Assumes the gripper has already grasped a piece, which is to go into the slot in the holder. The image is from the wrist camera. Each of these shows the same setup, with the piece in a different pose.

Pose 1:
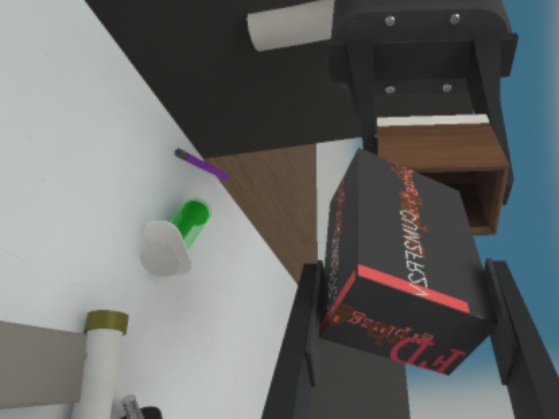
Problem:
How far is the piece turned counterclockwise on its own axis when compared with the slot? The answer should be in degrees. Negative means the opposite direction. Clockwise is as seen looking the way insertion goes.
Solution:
-28
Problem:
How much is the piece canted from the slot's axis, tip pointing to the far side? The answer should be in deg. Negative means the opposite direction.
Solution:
0
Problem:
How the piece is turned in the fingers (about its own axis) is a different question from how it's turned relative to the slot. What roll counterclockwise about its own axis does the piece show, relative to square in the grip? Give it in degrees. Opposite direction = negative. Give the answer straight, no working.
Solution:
-27
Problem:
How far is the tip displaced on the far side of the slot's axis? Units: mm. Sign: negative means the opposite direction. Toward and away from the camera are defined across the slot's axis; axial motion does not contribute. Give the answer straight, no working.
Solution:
-17.1
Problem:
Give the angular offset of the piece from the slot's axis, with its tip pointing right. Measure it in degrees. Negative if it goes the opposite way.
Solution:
-1
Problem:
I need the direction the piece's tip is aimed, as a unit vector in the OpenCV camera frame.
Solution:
[-0.02, -0.63, 0.78]

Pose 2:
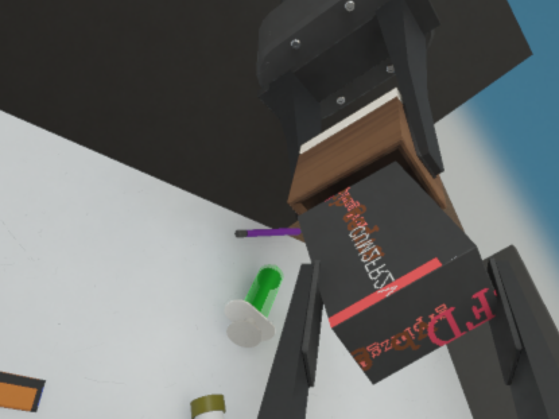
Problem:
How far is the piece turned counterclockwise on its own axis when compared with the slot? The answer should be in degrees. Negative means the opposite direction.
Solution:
-8
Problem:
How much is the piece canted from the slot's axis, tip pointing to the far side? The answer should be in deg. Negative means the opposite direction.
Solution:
11
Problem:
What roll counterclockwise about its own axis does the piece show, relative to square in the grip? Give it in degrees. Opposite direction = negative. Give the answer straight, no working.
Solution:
24
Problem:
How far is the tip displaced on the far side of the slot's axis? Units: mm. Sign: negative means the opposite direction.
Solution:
-0.6
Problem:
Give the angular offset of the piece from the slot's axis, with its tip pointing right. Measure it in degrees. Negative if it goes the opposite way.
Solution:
-15
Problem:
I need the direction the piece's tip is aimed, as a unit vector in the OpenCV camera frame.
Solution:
[-0.27, -0.47, 0.84]

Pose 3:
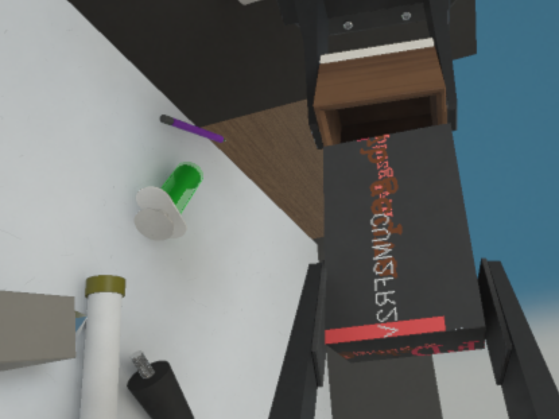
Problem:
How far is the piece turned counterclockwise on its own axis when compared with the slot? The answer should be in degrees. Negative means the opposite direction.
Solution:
4
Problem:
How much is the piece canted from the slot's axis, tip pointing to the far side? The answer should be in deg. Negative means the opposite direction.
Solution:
-18
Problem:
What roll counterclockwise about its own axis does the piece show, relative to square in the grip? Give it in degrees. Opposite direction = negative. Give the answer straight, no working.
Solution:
11
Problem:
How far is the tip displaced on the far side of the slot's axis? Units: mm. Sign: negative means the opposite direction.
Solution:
-12.6
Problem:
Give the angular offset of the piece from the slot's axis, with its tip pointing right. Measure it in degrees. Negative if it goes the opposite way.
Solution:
-1
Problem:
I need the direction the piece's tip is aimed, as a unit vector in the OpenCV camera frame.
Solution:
[-0.06, -0.89, 0.44]

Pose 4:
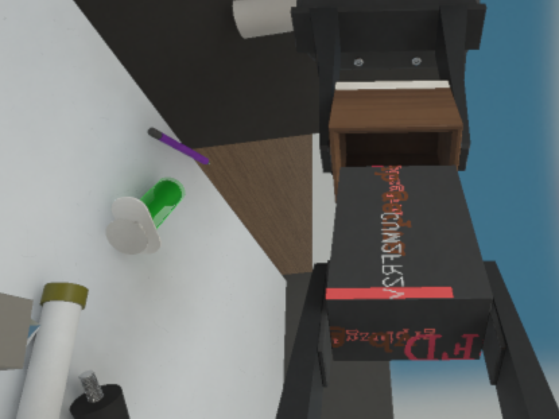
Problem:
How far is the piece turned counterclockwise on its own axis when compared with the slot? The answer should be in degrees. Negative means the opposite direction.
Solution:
0
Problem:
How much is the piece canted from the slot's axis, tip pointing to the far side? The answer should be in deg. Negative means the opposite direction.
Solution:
0
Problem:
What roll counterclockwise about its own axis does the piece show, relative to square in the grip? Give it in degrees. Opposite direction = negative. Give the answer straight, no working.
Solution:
0
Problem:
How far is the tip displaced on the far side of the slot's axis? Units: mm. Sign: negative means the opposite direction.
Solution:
0.0
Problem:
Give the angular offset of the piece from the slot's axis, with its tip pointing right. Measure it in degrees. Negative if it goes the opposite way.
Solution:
0
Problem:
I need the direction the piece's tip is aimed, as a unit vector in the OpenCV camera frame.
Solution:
[0.00, -0.64, 0.77]

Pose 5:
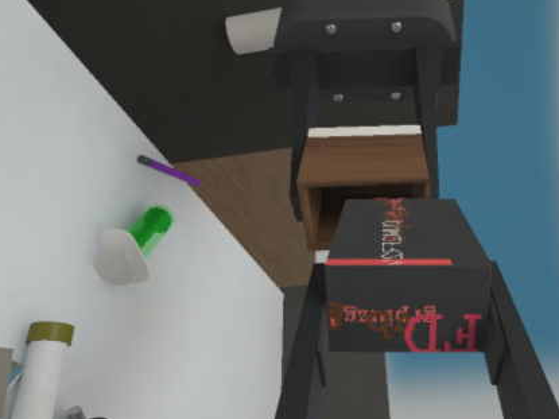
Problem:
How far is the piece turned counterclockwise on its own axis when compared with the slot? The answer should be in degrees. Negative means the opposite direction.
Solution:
-1
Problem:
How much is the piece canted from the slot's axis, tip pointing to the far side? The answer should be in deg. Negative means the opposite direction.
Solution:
19
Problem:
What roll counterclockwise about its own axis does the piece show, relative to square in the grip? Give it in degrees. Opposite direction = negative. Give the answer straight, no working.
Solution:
0
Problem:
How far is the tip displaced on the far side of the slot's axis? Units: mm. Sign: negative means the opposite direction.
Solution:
-2.1
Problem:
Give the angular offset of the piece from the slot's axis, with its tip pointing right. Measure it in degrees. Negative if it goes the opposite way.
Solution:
1
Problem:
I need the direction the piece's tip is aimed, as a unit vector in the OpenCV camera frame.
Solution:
[0.03, -0.35, 0.94]
